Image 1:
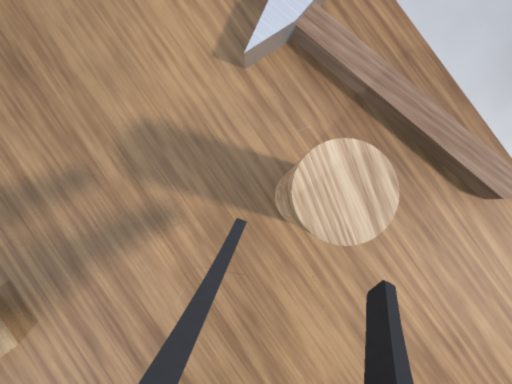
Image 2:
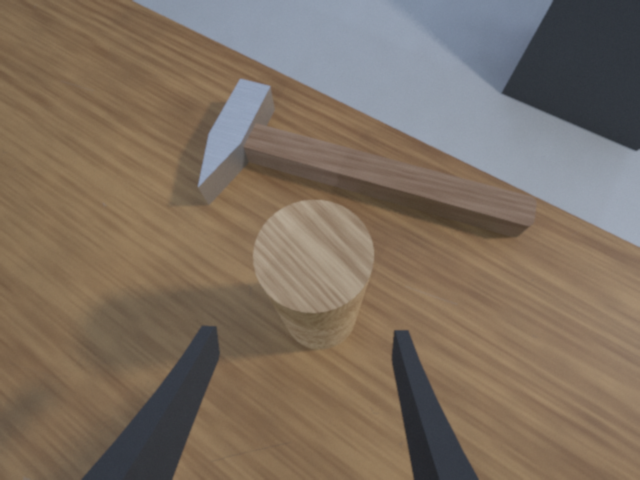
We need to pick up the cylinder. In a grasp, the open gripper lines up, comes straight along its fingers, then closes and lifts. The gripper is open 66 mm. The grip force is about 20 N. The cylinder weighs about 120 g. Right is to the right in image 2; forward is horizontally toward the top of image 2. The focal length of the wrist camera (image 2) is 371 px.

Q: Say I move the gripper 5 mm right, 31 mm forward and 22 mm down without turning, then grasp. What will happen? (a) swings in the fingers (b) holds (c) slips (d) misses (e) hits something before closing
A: b

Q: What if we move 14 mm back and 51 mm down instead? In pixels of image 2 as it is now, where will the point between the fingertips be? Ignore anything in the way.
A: (311, 386)

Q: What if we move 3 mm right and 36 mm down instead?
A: (316, 352)

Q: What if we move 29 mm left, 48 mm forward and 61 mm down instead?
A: (262, 272)

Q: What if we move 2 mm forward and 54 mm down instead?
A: (311, 352)

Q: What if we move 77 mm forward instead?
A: (307, 169)

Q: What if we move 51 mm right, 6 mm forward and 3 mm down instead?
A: (438, 327)

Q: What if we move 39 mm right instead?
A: (407, 341)

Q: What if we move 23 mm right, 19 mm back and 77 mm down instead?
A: (354, 396)
